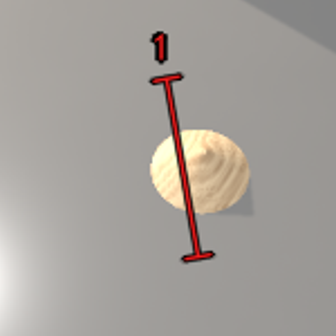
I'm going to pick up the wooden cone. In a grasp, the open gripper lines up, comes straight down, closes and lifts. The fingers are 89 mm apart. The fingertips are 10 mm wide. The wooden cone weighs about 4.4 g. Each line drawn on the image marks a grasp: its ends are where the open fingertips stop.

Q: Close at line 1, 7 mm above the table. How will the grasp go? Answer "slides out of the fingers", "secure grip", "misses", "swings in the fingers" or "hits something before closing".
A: slides out of the fingers
